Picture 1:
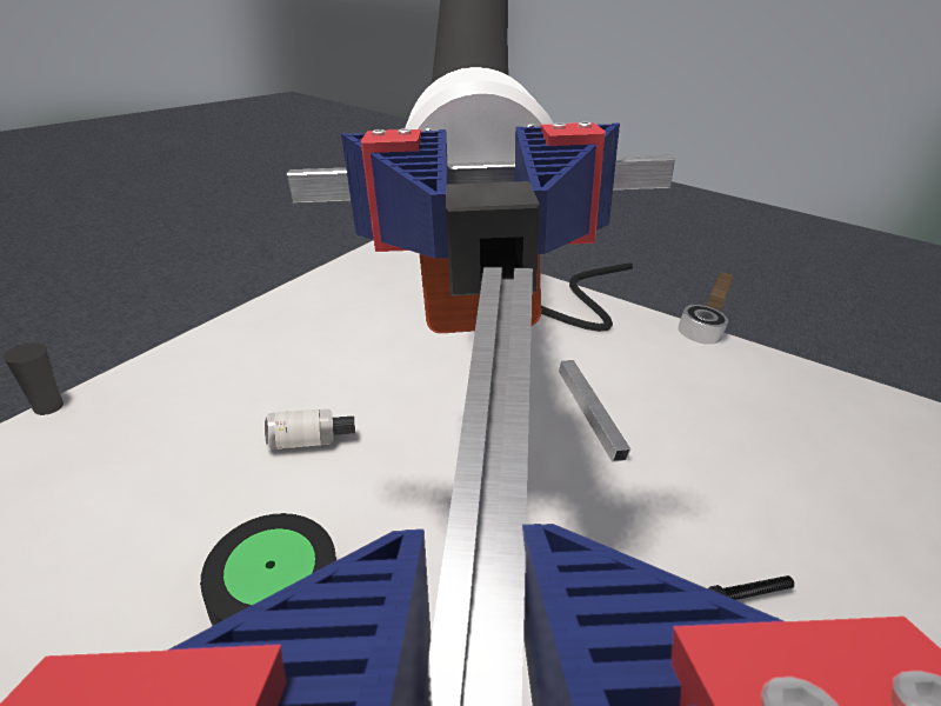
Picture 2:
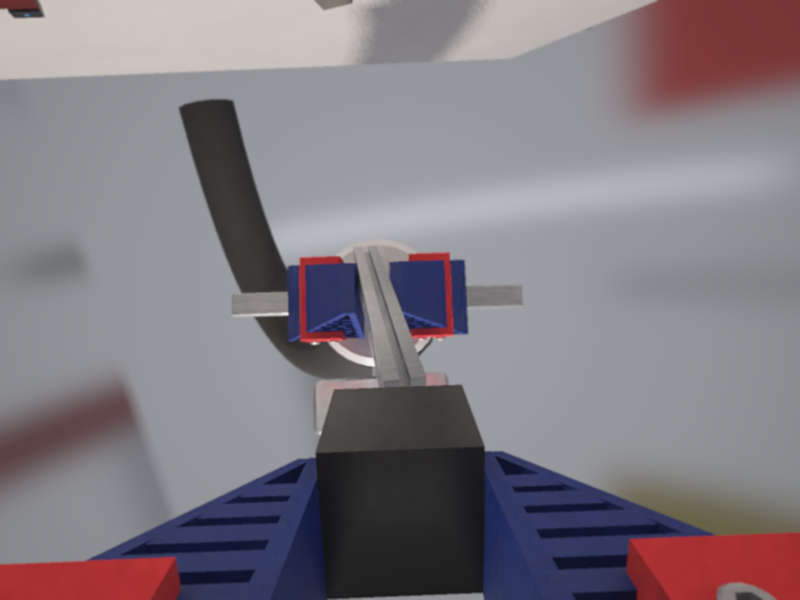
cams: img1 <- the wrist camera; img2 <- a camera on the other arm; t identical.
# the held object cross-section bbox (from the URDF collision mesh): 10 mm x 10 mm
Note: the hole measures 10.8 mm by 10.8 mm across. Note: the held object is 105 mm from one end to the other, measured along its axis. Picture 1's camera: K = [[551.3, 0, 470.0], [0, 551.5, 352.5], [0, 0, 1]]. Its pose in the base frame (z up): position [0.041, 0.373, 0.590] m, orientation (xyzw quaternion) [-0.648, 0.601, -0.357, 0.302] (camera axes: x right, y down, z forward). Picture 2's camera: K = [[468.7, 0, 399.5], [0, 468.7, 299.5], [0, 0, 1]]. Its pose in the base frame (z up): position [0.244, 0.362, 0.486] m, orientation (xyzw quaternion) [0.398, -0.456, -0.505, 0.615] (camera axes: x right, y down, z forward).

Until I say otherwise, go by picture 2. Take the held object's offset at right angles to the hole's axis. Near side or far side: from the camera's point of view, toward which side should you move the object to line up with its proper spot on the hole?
Near side

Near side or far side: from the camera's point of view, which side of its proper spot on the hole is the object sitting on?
Far side

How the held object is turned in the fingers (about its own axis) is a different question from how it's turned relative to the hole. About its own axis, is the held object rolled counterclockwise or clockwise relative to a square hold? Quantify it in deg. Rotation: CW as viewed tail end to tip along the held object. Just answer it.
1° counterclockwise

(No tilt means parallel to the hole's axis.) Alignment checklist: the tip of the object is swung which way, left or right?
right

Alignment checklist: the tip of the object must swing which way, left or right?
left

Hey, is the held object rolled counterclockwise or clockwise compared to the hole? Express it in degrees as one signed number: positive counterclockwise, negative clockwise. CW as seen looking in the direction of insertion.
0

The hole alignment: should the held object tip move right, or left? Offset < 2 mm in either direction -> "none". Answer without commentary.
none

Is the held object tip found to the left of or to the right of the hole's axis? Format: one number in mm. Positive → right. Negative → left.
-0.5

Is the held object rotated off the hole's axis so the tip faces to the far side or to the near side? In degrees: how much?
11° to the far side

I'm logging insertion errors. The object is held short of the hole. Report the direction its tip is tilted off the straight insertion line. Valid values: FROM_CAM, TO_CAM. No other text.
FROM_CAM
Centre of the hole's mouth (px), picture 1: (501, 258)
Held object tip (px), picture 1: (507, 287)
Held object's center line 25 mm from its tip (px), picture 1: (501, 370)
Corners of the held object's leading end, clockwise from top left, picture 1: (483, 267), (532, 268), (530, 307), (484, 305)
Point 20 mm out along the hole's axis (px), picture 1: (508, 292)
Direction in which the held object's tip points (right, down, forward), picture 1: [0.10, -0.68, 0.73]
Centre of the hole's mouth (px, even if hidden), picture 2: (411, 436)
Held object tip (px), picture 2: (405, 397)
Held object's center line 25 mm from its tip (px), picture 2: (390, 345)
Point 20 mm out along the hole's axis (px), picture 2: (407, 391)
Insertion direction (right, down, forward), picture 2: [0.02, 0.22, -0.98]
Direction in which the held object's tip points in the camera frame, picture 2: [0.15, 0.39, -0.91]
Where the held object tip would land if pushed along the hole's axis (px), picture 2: (409, 451)
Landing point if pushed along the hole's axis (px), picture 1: (499, 247)
